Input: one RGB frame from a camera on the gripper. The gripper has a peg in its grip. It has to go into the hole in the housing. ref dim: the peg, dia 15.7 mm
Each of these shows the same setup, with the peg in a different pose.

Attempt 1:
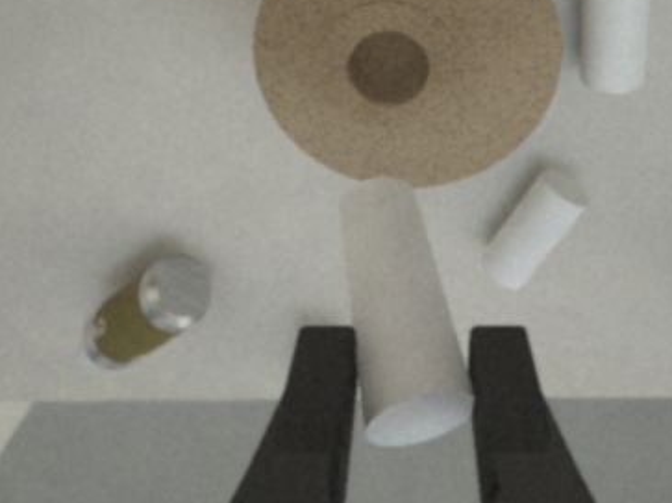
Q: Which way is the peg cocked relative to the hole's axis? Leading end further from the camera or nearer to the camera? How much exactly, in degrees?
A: Nearer, 7 degrees
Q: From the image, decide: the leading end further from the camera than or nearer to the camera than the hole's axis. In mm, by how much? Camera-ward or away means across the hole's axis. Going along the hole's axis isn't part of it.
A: Further, 15 mm

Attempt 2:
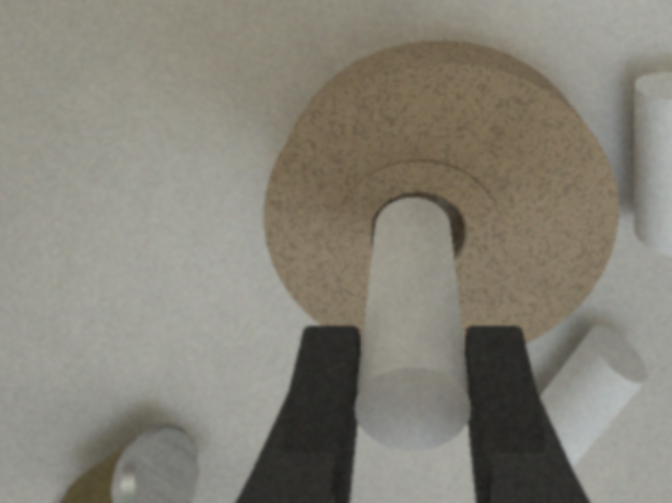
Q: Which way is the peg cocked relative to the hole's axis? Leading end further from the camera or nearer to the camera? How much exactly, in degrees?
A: 0 degrees
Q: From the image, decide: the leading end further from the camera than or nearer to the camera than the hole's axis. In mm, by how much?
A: Nearer, 1 mm

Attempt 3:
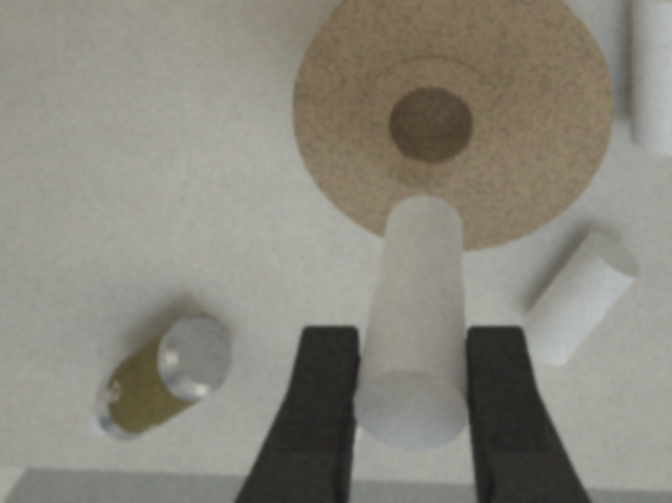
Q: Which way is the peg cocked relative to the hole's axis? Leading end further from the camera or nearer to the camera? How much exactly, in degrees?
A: Further, 1 degree
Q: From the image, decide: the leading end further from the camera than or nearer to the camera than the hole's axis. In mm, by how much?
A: Further, 14 mm

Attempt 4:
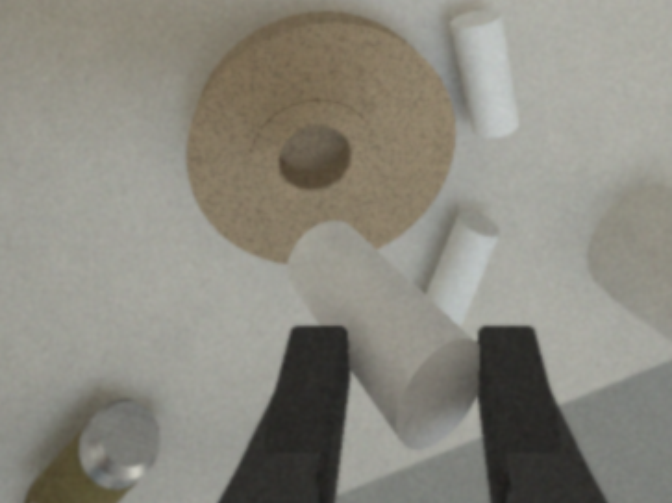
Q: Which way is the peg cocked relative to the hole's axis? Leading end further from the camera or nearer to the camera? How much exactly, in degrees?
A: Further, 2 degrees
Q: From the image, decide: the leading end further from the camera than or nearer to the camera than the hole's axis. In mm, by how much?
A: 0 mm

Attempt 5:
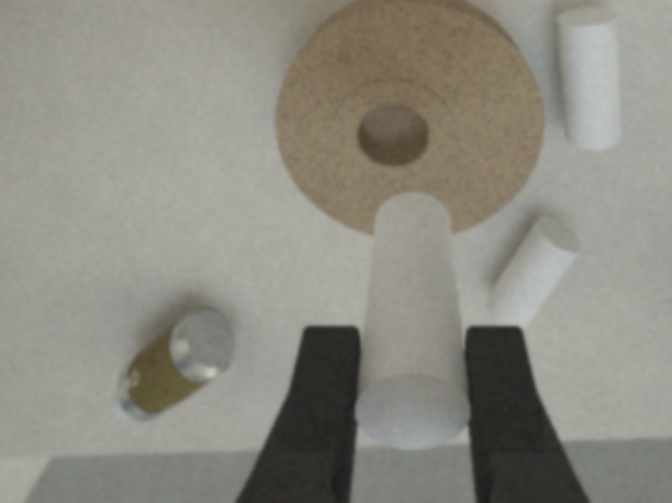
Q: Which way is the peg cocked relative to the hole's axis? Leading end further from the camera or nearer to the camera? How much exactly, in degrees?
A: 0 degrees
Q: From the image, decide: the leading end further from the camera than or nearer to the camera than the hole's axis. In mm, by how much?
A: Nearer, 1 mm

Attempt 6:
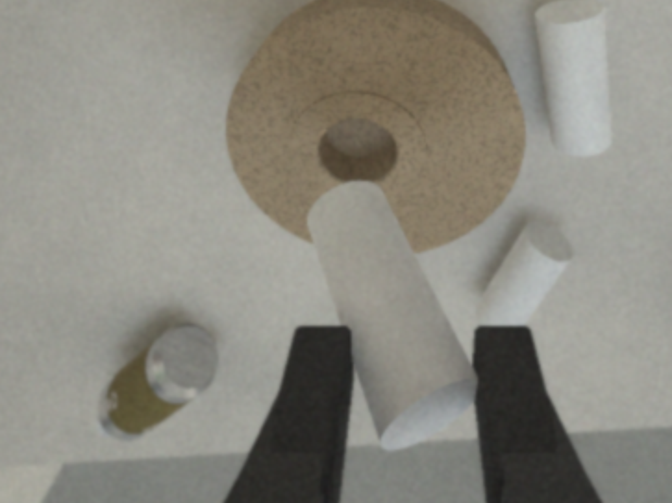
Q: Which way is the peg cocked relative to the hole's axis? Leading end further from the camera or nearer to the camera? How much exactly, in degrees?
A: Nearer, 5 degrees
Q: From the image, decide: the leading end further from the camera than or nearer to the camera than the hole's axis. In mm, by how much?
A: Nearer, 6 mm

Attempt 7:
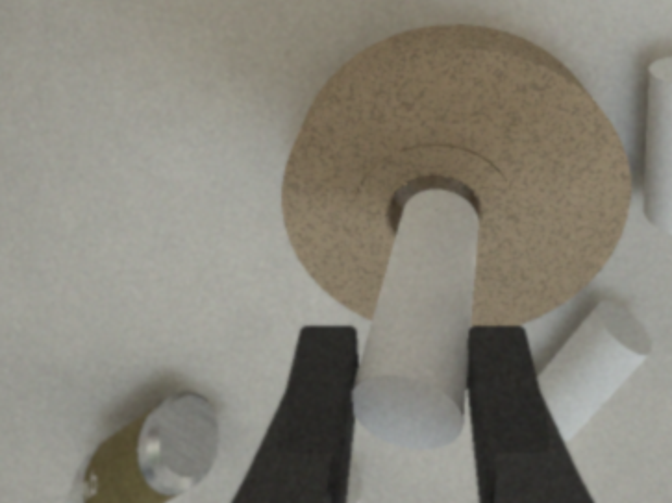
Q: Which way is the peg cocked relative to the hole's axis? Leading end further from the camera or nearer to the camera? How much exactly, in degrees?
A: Nearer, 2 degrees
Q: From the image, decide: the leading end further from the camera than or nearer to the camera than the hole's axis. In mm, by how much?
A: Nearer, 2 mm

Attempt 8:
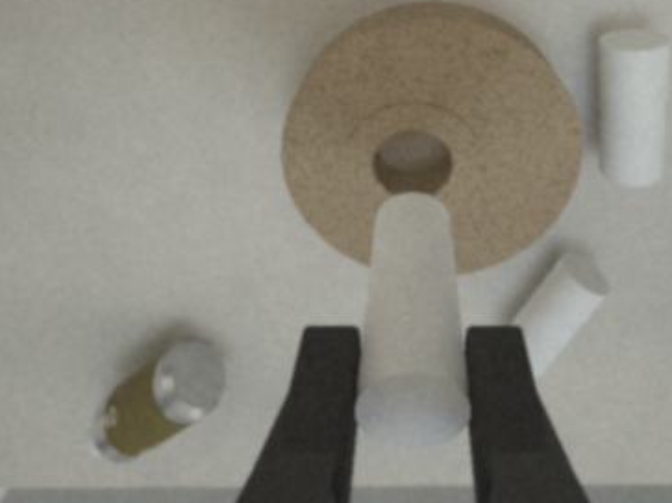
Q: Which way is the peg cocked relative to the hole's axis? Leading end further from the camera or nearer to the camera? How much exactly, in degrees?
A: 0 degrees
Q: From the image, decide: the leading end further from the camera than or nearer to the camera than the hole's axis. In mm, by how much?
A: 0 mm
